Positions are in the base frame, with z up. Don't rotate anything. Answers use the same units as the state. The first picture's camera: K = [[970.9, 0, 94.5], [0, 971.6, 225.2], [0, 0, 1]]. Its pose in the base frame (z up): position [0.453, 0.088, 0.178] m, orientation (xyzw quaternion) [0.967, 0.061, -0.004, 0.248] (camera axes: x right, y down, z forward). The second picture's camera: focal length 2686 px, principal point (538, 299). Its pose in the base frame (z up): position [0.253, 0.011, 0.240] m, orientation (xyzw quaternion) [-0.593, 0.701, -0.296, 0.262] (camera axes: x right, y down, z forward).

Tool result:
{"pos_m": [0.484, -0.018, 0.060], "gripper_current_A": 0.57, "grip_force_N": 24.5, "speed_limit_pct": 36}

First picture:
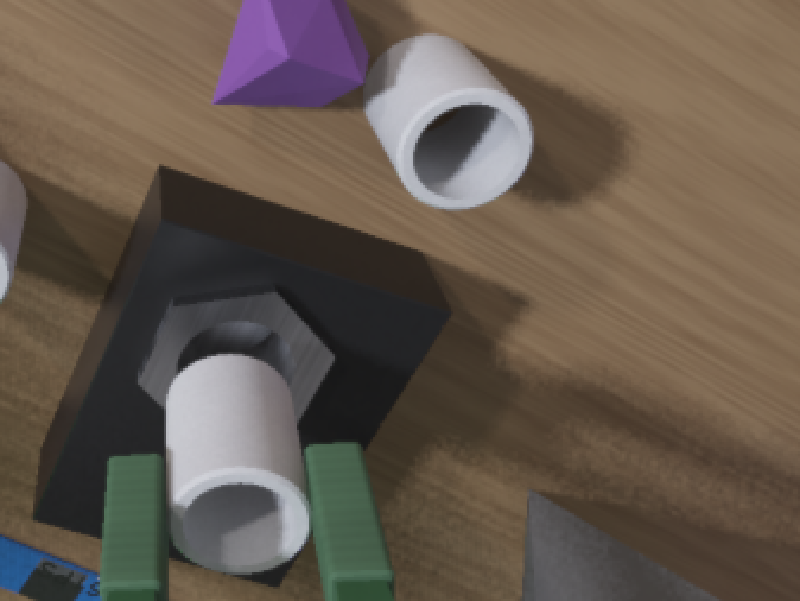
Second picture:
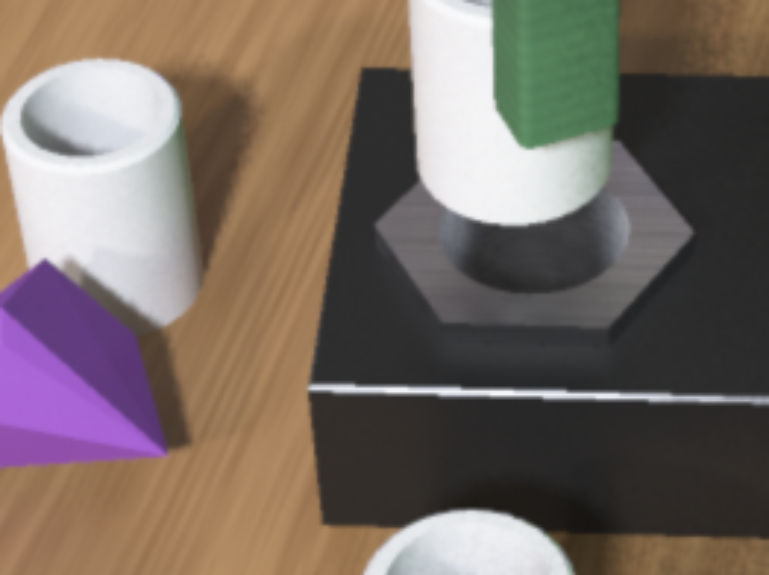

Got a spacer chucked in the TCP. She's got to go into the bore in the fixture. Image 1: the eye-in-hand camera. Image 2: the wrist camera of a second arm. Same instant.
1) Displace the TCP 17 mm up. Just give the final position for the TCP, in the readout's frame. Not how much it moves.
[0.484, -0.018, 0.077]
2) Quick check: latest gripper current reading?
0.57 A
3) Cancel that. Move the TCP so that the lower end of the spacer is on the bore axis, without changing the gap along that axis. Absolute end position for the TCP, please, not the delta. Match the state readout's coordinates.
[0.487, -0.020, 0.060]
